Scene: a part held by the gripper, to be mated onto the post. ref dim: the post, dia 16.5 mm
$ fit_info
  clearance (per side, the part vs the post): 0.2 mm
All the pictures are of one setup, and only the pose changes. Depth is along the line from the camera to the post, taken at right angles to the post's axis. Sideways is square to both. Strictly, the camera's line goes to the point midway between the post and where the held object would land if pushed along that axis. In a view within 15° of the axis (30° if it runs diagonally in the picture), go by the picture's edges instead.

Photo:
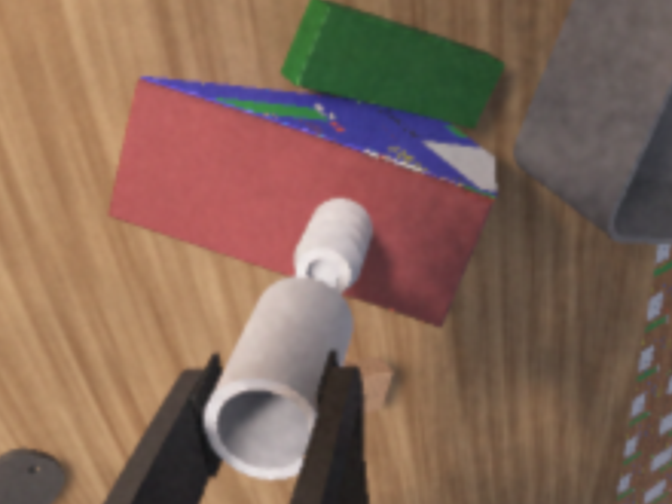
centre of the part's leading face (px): (304, 321)
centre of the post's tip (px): (323, 273)
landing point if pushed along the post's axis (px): (323, 273)

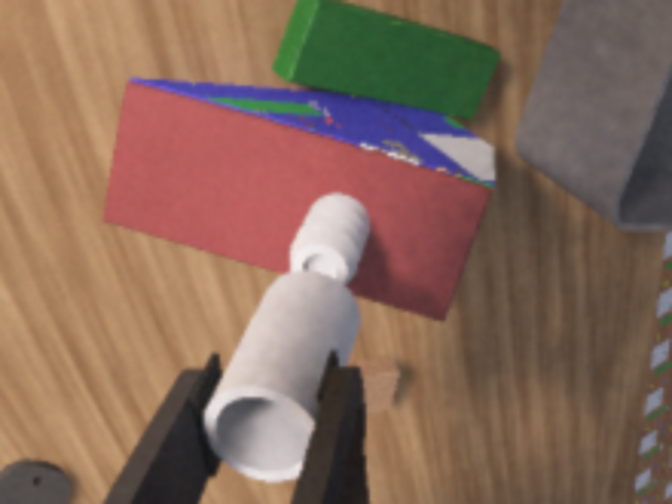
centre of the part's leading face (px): (311, 313)
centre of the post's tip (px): (319, 269)
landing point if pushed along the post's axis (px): (327, 272)

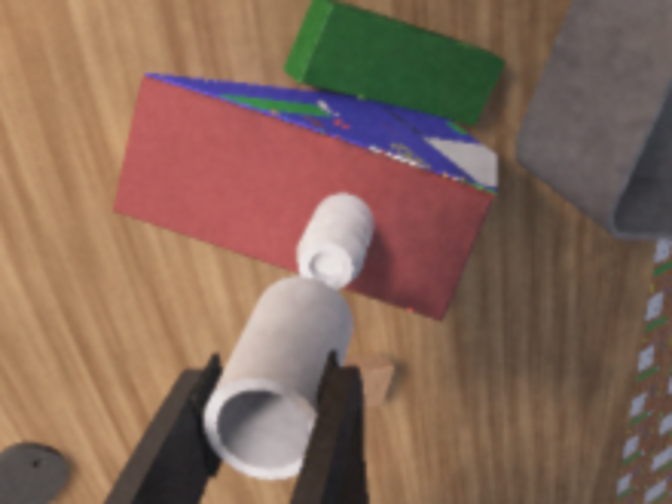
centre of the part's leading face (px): (304, 321)
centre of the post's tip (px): (325, 267)
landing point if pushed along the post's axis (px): (325, 267)

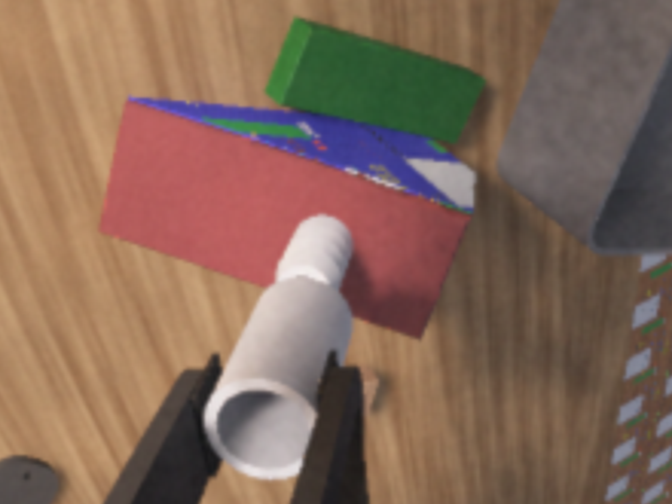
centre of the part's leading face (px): (304, 321)
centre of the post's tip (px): (303, 289)
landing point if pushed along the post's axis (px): (326, 266)

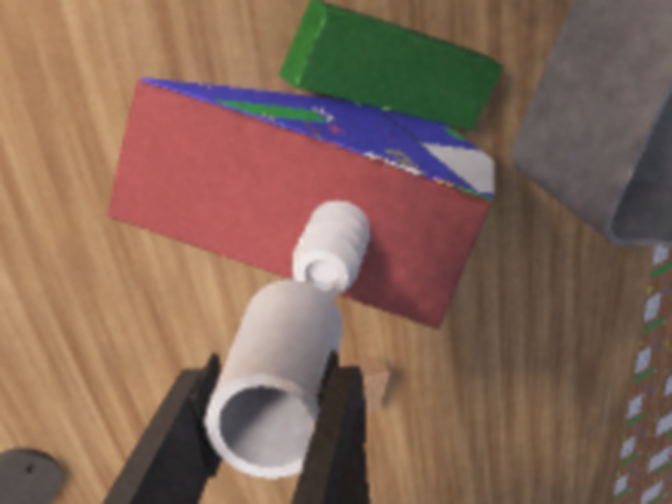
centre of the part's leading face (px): (293, 324)
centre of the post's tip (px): (320, 275)
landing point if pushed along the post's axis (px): (313, 276)
